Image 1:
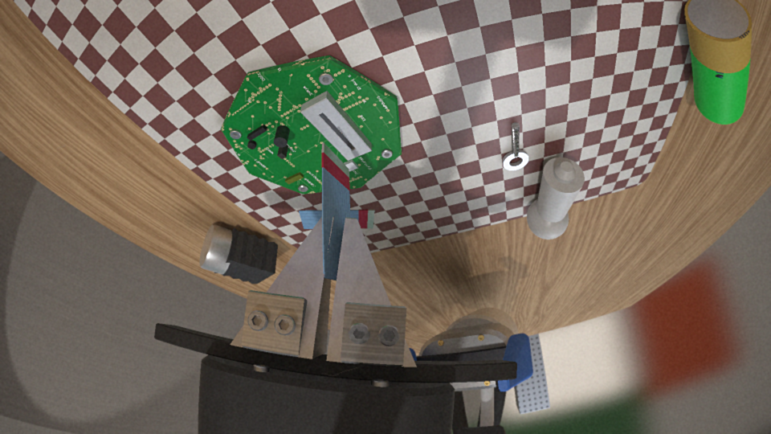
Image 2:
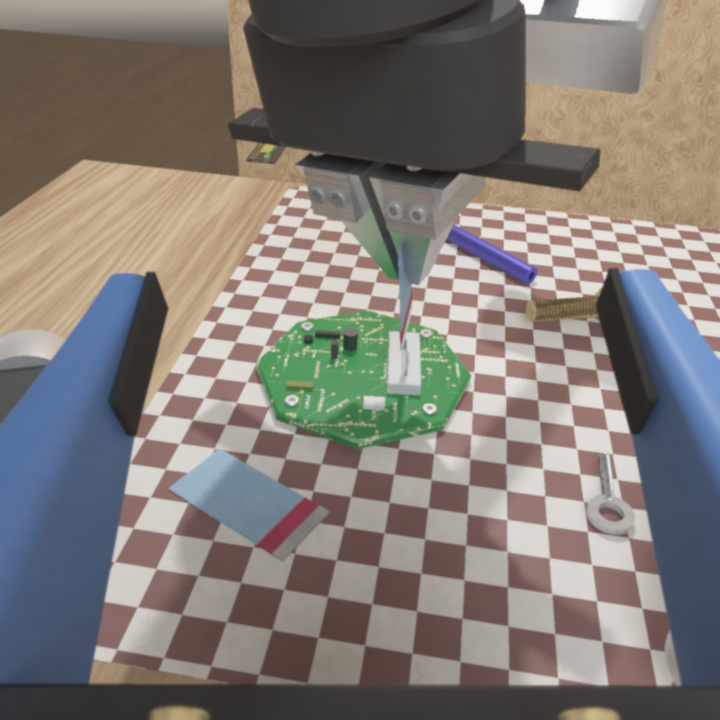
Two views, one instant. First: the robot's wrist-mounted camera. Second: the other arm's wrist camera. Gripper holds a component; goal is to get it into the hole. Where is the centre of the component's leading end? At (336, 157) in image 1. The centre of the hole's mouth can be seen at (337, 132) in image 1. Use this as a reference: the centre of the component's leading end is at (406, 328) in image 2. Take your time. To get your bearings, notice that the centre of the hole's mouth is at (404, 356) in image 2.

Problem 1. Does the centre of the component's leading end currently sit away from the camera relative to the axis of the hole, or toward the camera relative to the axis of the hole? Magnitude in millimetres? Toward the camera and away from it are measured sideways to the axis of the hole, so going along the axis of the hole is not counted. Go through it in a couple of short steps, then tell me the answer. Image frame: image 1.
Image 1: leading end at (336, 157), hole at (337, 132)
Image 2: leading end at (406, 328), hole at (404, 356)
Let g be the gap along the axis, d the offset away from image 1's camera, and s the offset to the right in image 1
s ≈ 0.0 mm
In image 1 it looks 9.4 mm out along the axis: 0.69 g + 0.73 d = 9.4
In image 2 it looks 10.6 mm out along the axis: 0.81 g - 0.49 d - 0.32 s = 10.6
Solving: g = 13.3 mm, d = 0.3 mm
Answer: Away, 0.3 mm
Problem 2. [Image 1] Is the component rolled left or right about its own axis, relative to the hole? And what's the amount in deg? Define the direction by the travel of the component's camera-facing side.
Right, 10 degrees
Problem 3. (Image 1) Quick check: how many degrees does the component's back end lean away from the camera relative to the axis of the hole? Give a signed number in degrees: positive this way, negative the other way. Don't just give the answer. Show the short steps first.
If it were straight, the component would be seen about 48° from end-on
It's seen about 60° from end-on
Its back end leans 60 - 48 = 12° away from the camera, so its leading end points toward the camera
Answer: 12
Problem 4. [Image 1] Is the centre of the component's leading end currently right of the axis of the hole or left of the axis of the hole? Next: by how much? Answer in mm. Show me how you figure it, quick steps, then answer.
Leading end at (336, 157), hole at (337, 132)
Gap along the axis ≈ 13.3 mm
Pushed straight in, it lands at (337, 133)
Its miss has a component of 0.1 px left
Scale that way ≈ 2.4 px/mm
Offset = 0.1 / 2.4 = 0.0 mm
Answer: 0.0 mm
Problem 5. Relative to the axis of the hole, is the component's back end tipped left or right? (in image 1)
Right
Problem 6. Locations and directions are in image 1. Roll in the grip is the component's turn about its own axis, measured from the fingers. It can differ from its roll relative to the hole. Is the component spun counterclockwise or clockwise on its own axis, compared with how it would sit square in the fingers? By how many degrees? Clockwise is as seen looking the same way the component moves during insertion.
Counterclockwise, 20 degrees
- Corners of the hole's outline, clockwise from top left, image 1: (318, 115), (322, 113), (355, 148), (351, 150)
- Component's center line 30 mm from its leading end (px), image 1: (338, 231)
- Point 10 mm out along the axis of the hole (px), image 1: (337, 150)
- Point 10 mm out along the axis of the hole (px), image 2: (406, 335)
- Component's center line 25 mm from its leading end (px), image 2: (405, 279)
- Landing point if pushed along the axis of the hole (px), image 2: (403, 356)
